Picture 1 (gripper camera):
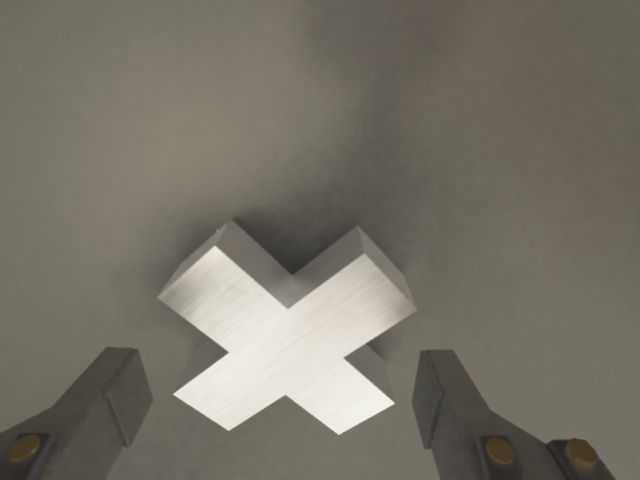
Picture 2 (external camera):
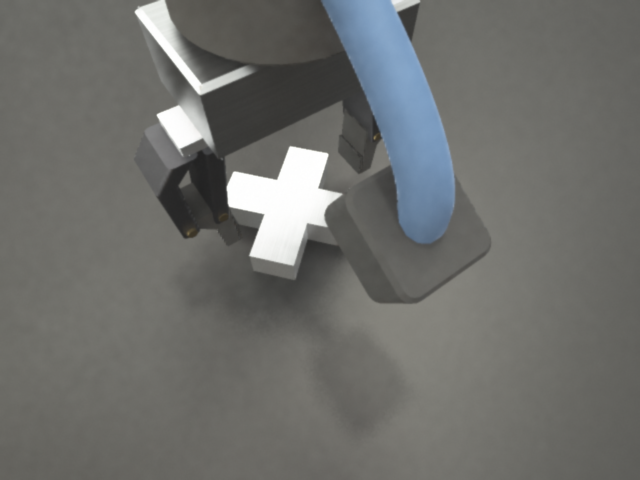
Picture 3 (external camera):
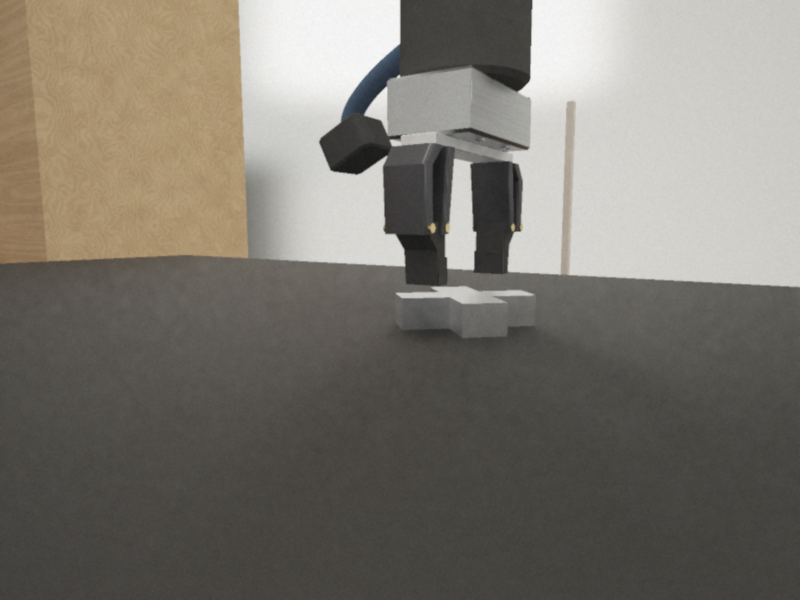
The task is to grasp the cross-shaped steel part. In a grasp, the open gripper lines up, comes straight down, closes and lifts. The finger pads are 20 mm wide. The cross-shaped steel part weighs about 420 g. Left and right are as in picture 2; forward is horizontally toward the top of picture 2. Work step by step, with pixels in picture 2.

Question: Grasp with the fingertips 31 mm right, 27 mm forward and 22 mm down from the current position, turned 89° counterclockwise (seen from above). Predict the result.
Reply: Open fingertips: (314, 142) and (383, 220)
Their height above the table: 5 mm
Way in: clear.
The fingers overlap it by 13 mm from their tips.
They only catch its edge, so the first finger pushes it aside.
Answer: A finger catches its edge, and pushes it aside.
